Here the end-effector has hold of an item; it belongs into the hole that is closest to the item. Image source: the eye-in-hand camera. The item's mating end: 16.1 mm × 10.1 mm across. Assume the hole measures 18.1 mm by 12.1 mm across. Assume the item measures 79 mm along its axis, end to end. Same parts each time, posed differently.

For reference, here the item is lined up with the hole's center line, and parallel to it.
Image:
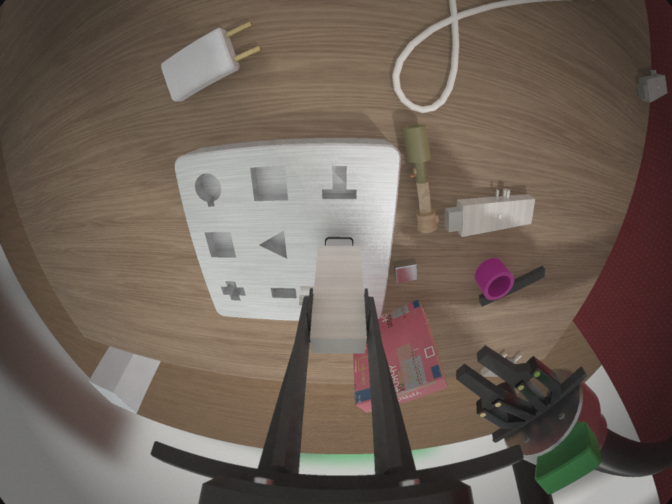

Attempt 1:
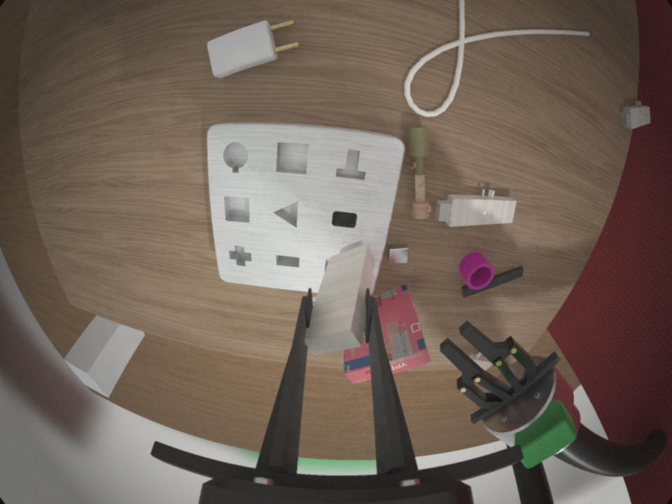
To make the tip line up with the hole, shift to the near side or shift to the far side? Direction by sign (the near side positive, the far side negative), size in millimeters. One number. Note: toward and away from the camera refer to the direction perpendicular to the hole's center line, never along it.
+8.4
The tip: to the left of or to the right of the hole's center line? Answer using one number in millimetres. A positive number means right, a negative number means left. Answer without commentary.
+5.2
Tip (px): [354, 250]
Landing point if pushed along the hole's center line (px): [352, 229]

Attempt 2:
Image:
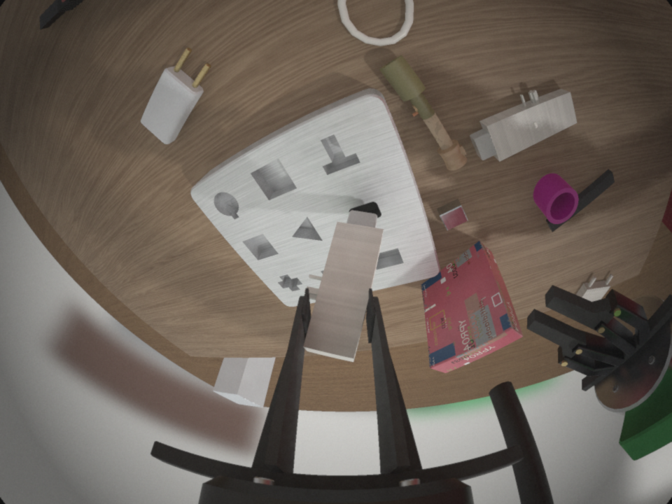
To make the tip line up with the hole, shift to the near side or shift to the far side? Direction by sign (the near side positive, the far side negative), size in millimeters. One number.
-2.1
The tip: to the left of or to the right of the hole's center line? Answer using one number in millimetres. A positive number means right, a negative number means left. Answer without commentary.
-1.0
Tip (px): [363, 217]
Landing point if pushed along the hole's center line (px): [363, 210]

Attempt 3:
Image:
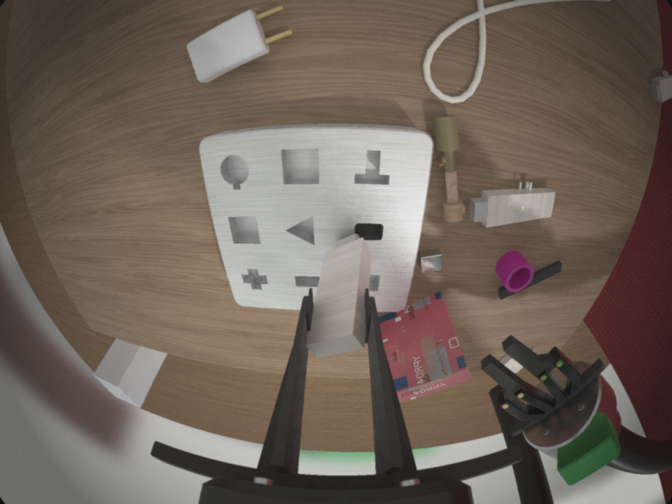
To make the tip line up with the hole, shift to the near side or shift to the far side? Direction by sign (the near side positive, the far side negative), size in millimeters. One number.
+5.8
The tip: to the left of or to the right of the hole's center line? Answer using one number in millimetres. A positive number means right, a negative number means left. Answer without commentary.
-12.8
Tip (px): [349, 243]
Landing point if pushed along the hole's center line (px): [349, 241]

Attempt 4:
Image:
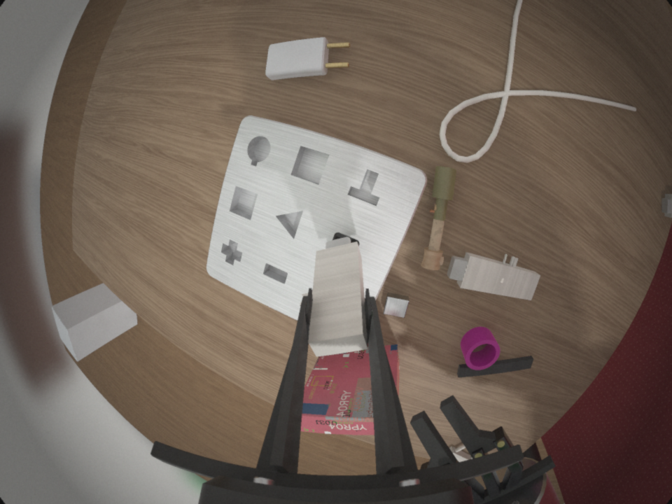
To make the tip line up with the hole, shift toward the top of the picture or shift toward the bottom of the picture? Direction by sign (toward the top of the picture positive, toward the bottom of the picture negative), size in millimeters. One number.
-0.9
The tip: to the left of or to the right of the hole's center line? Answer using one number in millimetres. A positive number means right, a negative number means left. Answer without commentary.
-2.3
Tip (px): [339, 245]
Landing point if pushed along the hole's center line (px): [341, 242]

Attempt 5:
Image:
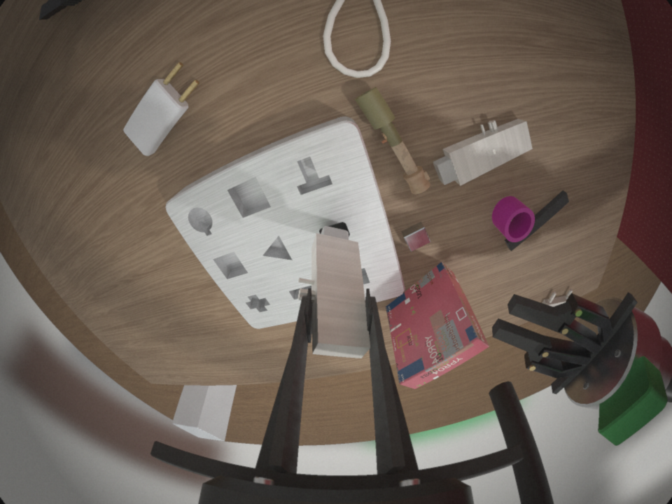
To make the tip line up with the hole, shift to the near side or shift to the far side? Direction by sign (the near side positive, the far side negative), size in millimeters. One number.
-1.7
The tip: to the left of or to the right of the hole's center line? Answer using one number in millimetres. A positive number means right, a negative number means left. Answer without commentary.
-0.4
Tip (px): [333, 234]
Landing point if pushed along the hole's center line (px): [333, 230]

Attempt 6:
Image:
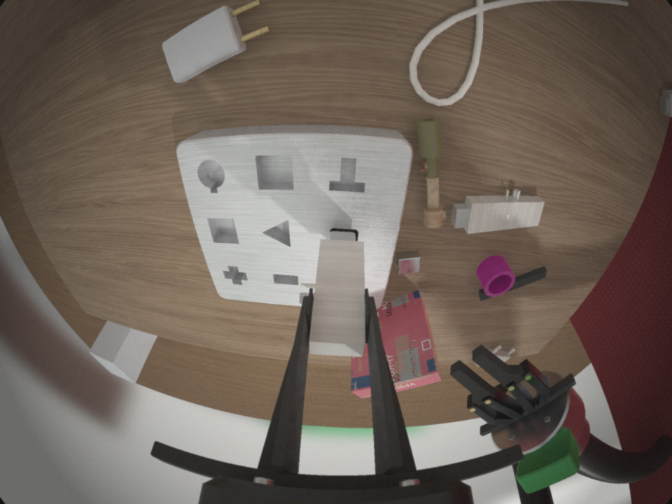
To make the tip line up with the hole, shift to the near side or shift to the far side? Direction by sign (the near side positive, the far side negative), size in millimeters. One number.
0.0
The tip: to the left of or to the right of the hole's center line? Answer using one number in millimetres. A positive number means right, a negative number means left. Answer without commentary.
-1.0
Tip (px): [342, 238]
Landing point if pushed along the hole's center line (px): [342, 236]
